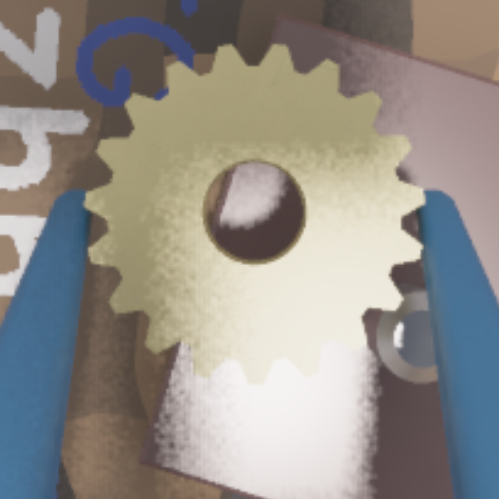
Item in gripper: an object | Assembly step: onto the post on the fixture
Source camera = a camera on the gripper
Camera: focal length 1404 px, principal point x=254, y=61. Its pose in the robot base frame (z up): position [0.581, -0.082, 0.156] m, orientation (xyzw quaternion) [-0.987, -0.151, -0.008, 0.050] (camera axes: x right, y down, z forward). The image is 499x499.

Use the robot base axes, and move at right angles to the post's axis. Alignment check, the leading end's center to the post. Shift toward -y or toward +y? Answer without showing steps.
-y
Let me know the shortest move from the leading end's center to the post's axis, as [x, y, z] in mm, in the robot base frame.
[23.5, -8.4, 0.0]
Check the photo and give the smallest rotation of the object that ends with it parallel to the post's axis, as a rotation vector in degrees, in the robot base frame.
[0, 2, 0]
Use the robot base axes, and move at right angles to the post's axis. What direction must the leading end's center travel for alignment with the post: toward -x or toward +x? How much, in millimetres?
23.5 mm +x
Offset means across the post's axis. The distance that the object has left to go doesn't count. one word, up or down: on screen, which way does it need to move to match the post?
down
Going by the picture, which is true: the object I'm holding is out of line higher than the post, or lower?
higher
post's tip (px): x=423, y=339
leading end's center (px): x=254, y=211
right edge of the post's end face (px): x=451, y=338
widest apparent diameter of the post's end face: 58 px
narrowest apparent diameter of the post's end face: 57 px
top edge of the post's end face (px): x=422, y=310
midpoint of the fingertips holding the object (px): x=254, y=202
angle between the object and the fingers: 42°
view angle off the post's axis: 10°
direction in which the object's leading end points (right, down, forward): [0.00, 0.10, 0.99]
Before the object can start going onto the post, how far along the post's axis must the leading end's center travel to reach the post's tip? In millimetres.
Can't tell exactly from nearly end-on: probably 0 to 6 mm. A side view would settle it.
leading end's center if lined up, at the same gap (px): x=424, y=339
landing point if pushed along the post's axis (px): x=254, y=211
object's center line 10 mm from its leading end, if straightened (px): x=257, y=212
